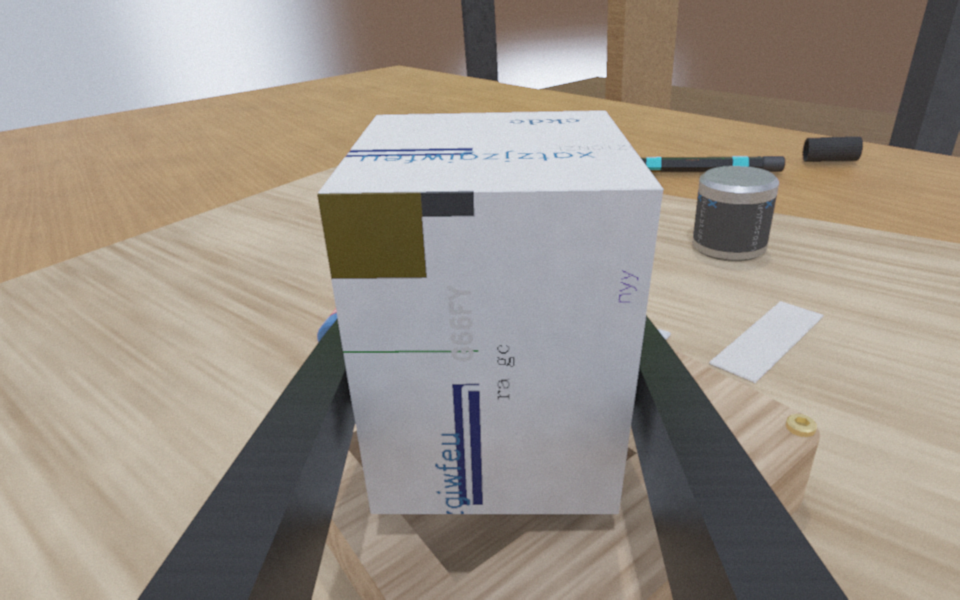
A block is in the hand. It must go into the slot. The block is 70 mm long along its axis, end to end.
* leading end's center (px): (494, 429)
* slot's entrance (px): (482, 445)
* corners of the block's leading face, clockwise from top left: (403, 367), (585, 366), (618, 514), (371, 514)
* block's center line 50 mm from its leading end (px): (491, 244)
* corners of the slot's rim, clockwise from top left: (339, 439), (499, 358), (637, 453), (456, 582)
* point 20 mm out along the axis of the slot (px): (476, 384)
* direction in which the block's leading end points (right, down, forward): [0.02, 0.87, 0.50]
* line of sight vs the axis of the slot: 47 degrees
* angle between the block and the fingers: 91 degrees
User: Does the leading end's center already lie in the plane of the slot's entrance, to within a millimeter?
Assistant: no
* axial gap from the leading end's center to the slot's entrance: 8.3 mm
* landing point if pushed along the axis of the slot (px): (495, 454)
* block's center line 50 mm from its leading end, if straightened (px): (479, 243)
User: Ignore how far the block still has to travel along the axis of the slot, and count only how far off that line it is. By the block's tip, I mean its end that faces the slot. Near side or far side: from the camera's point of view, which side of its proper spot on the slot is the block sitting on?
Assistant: Near side
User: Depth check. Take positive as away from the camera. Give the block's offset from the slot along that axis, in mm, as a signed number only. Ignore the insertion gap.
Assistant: -3.4
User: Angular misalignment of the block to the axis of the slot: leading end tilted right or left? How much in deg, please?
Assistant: left, 3 degrees
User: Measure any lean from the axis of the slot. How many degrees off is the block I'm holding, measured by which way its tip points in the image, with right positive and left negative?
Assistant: -3°
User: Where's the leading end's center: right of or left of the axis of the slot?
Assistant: right
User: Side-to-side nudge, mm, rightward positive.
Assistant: -3.3 mm
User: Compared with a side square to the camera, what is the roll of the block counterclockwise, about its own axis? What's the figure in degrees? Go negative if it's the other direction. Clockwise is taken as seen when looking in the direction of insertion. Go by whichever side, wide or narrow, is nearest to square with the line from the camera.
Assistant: -1
